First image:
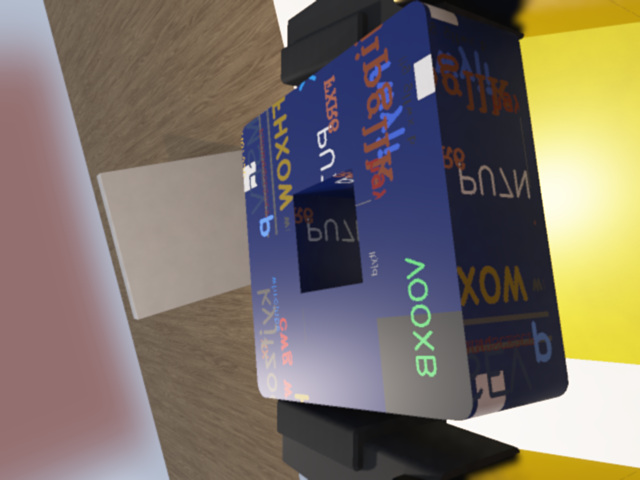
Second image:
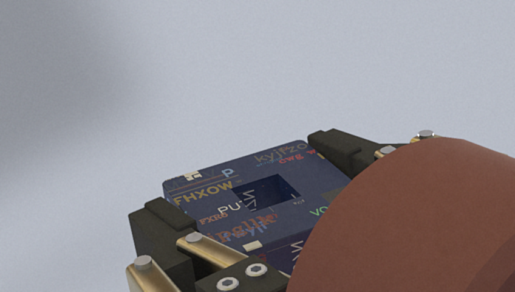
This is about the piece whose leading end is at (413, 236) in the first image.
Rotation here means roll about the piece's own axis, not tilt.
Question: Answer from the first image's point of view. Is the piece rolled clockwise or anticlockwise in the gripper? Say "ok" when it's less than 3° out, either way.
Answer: Anticlockwise

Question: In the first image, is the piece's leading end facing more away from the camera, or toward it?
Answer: Away

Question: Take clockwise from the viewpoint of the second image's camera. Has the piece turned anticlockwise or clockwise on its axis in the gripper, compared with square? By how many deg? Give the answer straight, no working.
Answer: Clockwise, 10°

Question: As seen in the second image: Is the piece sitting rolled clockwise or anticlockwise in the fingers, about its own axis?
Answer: Clockwise

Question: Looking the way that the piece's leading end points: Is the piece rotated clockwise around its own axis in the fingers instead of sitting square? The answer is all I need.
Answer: No
